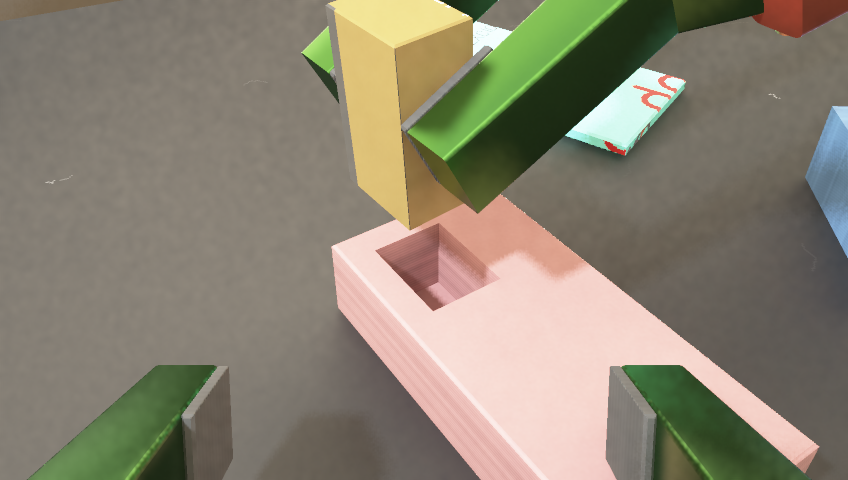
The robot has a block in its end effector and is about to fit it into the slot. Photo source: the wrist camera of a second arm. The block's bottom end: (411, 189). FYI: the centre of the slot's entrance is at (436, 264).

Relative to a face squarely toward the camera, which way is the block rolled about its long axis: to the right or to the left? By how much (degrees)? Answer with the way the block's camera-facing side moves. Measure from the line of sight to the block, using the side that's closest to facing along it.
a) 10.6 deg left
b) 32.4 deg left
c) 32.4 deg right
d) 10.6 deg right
c
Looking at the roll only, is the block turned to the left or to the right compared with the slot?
right
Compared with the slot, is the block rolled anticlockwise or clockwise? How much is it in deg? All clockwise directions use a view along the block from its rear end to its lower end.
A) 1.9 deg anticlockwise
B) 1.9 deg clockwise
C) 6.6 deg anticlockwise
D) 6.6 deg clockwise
A
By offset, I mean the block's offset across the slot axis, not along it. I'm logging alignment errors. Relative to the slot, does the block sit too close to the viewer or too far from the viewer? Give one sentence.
It sits too close to the viewer.
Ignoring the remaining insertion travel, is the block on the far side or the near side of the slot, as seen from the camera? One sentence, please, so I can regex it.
It is on the near side.
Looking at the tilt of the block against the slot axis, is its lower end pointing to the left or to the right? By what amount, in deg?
right, 2.8 deg
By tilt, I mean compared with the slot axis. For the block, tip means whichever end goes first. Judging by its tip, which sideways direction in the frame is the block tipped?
Right
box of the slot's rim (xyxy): [374, 222, 500, 311]
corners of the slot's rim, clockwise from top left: (374, 250), (438, 222), (500, 278), (433, 311)
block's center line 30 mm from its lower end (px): (396, 11)
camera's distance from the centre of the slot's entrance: 13.6 cm
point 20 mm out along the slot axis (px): (436, 170)
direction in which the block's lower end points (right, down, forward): [0.06, 0.75, 0.66]
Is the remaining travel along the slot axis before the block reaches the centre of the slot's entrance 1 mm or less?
no
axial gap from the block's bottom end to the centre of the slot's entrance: 17.7 mm
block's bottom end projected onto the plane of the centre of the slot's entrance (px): (412, 271)
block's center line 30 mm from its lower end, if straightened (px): (407, 9)
